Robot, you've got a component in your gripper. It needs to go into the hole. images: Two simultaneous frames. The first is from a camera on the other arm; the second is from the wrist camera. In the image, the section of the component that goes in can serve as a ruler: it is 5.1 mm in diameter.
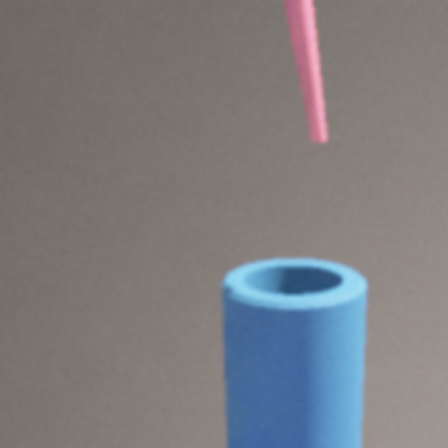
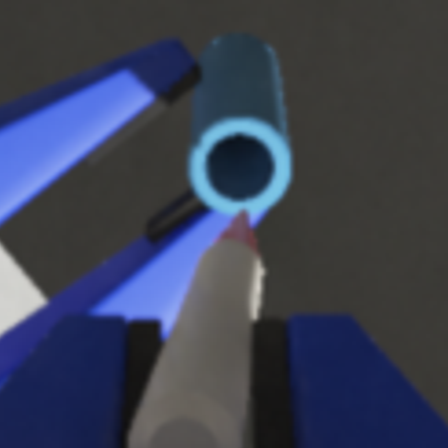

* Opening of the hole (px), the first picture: (293, 279)
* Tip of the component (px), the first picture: (319, 140)
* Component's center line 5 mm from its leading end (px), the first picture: (307, 66)
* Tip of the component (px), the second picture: (243, 212)
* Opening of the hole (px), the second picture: (239, 167)
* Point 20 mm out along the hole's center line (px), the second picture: (241, 220)
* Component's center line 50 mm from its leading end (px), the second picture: (226, 280)
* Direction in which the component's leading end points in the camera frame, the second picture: [0.05, -0.18, 0.98]
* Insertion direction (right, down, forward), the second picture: [0.01, -0.36, 0.93]
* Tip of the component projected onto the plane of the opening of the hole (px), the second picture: (242, 185)
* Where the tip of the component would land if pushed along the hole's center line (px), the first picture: (317, 283)
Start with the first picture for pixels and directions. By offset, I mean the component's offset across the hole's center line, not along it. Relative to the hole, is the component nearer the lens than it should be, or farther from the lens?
Nearer
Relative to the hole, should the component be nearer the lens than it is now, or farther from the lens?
Farther
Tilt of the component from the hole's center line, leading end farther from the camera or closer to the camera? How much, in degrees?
Closer, 5°
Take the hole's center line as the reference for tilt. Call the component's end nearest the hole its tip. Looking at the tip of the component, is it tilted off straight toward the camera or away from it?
Toward
